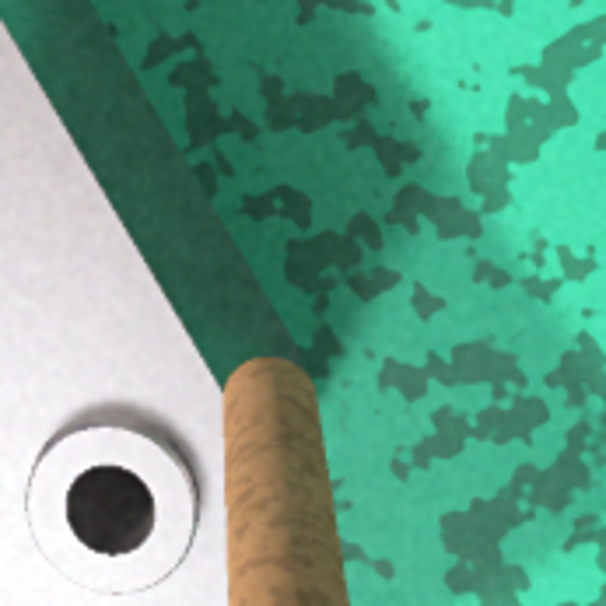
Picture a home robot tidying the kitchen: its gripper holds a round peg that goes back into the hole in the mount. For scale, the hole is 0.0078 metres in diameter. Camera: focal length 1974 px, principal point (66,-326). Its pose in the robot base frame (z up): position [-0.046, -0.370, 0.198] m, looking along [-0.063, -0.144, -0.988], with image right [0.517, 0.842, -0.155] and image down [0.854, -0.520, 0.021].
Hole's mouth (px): (110,510)
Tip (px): (269,404)
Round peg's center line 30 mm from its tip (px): (287,590)
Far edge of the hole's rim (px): (100,554)
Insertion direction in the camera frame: [0.16, -0.02, 0.99]
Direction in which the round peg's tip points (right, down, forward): [0.07, 0.00, 1.00]
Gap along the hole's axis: 16.7 mm
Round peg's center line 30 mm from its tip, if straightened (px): (242,601)
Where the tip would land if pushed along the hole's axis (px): (280,325)

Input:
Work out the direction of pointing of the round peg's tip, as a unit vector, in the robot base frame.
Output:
[-0.02, -0.09, -1.00]

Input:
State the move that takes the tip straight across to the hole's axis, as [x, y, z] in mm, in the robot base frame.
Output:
[6.5, -20.6, 0.0]

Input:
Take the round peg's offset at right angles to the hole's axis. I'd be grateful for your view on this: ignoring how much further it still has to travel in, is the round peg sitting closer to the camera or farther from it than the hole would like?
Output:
closer

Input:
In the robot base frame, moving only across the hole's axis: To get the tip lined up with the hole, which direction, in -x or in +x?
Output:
+x

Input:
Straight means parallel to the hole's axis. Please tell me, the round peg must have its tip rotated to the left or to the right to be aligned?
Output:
To the right.

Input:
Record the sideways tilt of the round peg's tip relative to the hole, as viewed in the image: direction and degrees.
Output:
Left, 5°

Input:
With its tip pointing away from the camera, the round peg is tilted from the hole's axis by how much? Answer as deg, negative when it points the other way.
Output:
3

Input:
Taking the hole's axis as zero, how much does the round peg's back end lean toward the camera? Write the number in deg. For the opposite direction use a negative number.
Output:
3

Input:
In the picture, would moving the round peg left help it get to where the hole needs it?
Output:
Yes

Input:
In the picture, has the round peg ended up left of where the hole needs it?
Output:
No
